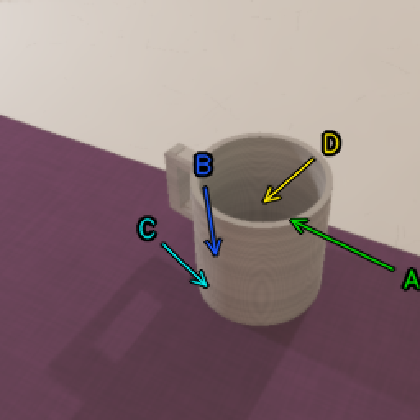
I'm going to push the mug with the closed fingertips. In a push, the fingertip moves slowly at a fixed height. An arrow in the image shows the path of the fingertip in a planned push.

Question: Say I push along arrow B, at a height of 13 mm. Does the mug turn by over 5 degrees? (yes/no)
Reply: yes
